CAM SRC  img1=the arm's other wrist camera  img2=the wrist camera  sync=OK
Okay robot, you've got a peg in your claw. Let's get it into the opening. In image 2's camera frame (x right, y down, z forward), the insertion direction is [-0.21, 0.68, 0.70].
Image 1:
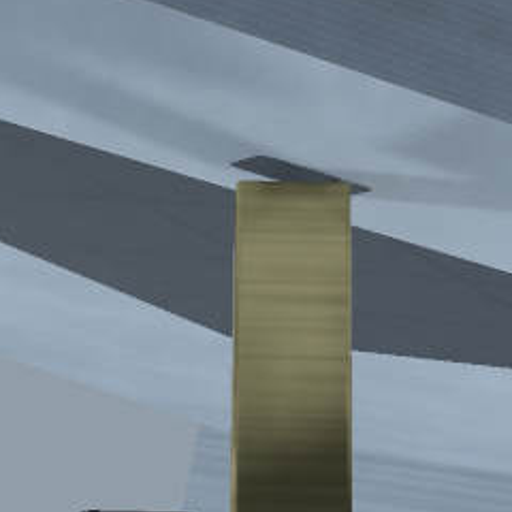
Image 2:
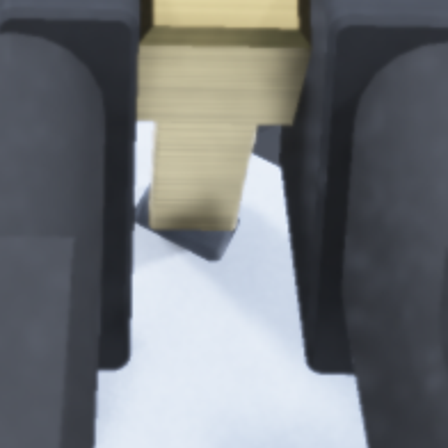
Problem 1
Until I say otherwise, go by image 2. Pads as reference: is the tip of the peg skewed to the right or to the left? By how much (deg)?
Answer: 0 deg

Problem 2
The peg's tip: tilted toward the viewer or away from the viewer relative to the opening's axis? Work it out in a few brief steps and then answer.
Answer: If it were straight, the peg would be seen about 35° from end-on
It's seen about 17° from end-on
Its back end leans 35 - 17 = 18° toward the viewer, so its tip points away from the viewer
Answer: away

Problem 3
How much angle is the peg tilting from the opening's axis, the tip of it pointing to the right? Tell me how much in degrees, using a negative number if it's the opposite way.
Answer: 4

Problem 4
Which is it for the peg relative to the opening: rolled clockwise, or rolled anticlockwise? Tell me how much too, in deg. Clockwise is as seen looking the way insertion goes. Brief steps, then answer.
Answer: Across its tip, its midline runs from (148, 202) to (236, 204)
Matched to the opening, that would run from (153, 184) to (232, 222)
So it's rolled about 26° anticlockwise
Answer: 26 deg anticlockwise

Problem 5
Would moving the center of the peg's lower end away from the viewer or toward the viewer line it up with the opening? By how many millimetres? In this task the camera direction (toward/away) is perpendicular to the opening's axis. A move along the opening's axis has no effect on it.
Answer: 0.8 mm toward
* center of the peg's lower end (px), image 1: (292, 197)
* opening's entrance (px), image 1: (300, 177)
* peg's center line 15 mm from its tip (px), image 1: (290, 392)
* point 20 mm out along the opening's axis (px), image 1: (246, 450)
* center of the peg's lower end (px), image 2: (192, 203)
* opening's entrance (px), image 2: (186, 218)
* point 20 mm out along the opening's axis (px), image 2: (235, 93)
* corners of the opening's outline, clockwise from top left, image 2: (155, 171), (243, 216), (217, 266), (128, 219)
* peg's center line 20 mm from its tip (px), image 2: (202, 130)
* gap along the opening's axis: 1.4 mm
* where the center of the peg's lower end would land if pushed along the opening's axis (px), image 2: (189, 211)
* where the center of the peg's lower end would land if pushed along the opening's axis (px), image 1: (296, 178)

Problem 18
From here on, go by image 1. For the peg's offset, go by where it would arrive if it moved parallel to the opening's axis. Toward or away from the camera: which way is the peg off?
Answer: Away from the camera

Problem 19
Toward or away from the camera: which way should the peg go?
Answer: Toward the camera
